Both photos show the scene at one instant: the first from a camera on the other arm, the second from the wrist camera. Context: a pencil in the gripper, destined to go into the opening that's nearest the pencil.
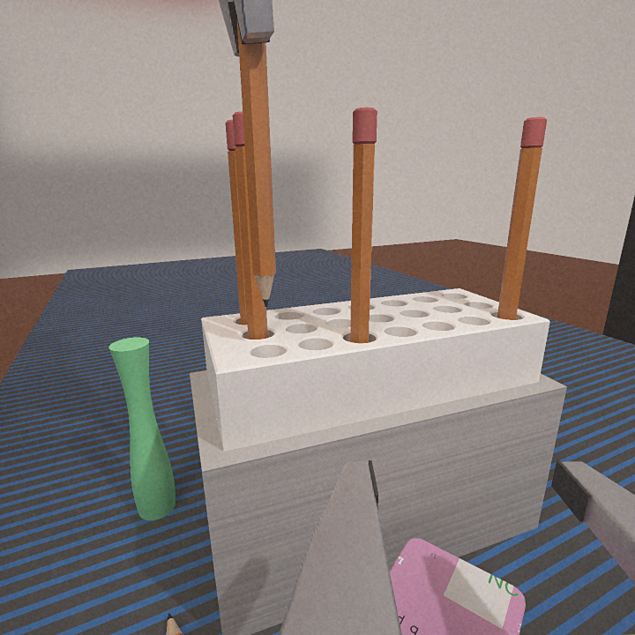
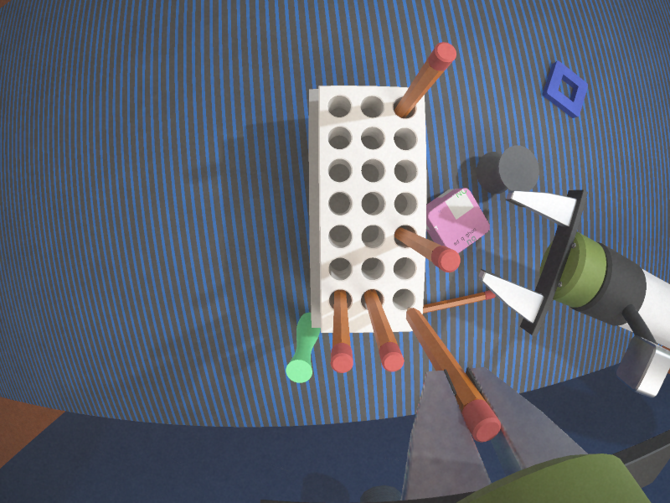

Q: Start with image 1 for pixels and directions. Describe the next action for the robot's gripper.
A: It's lined up and straight, so slide it straight in.
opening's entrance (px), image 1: (268, 349)
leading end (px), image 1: (266, 306)
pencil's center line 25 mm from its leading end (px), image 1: (263, 249)
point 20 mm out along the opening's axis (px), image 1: (266, 307)
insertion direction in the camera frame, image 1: [0.01, 0.95, 0.32]
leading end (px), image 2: (408, 307)
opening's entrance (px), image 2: (403, 299)
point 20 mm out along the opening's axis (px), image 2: (409, 308)
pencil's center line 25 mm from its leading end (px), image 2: (416, 320)
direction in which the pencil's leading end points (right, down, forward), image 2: [-0.01, -0.15, 0.99]
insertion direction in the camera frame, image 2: [0.00, -0.15, 0.99]
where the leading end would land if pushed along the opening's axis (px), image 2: (402, 299)
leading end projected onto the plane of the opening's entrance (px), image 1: (268, 349)
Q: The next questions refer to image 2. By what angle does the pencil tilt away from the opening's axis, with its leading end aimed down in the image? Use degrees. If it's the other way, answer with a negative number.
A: 0.0
